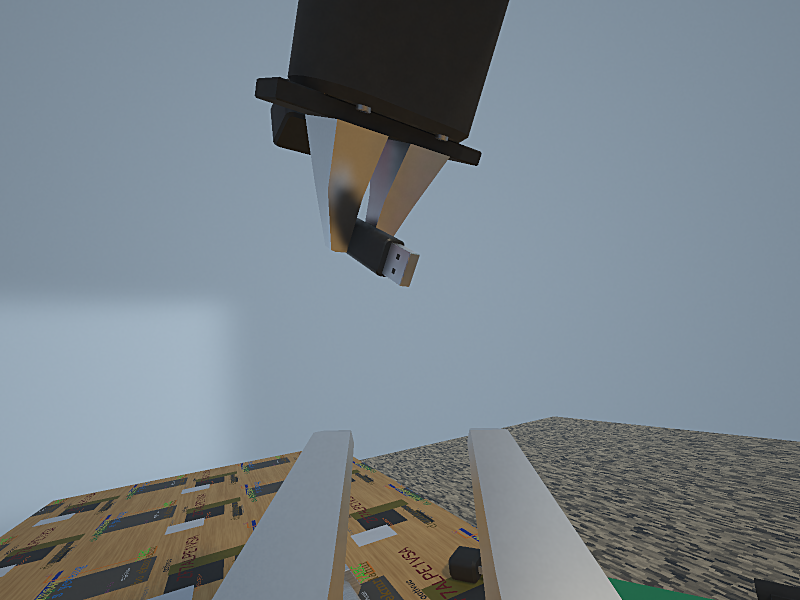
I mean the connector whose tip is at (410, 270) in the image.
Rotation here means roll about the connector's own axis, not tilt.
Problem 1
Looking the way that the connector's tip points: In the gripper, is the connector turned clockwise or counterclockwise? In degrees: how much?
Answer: 4 deg counterclockwise

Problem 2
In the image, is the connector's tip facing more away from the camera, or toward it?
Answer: toward

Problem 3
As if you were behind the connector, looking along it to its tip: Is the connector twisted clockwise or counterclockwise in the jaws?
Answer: counterclockwise
